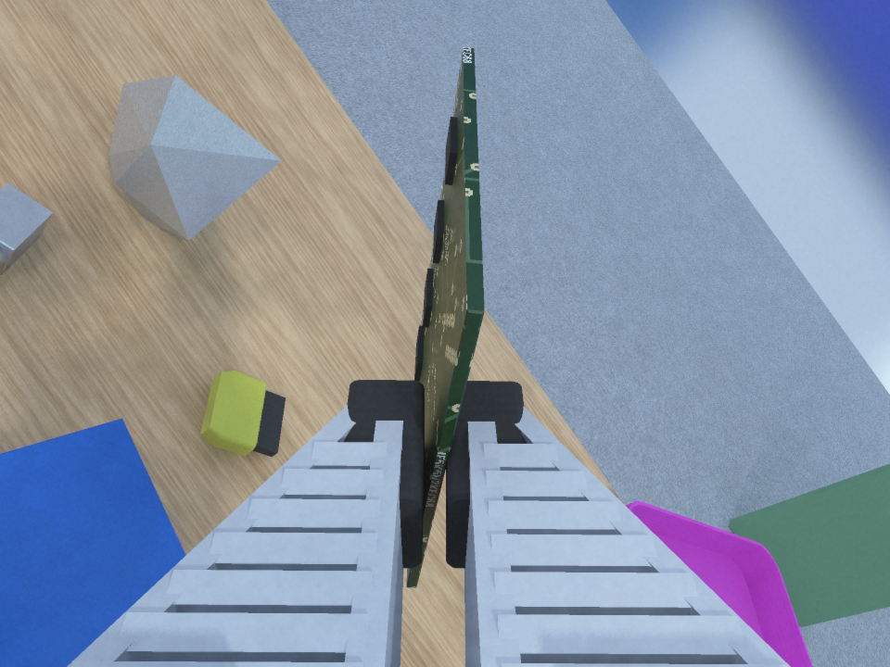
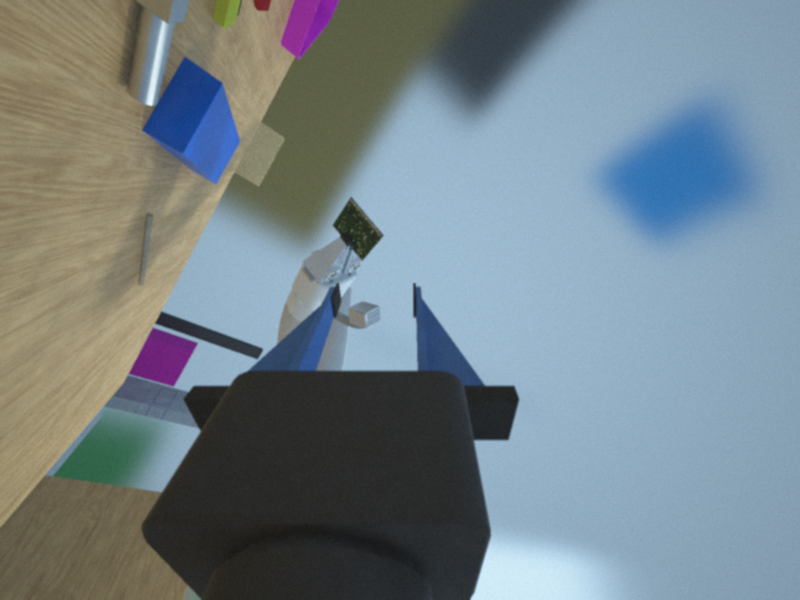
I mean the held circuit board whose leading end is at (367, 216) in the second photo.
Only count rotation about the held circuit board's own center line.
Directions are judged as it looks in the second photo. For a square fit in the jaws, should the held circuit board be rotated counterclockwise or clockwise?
Clockwise

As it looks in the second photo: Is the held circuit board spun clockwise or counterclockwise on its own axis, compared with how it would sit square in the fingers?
Counterclockwise
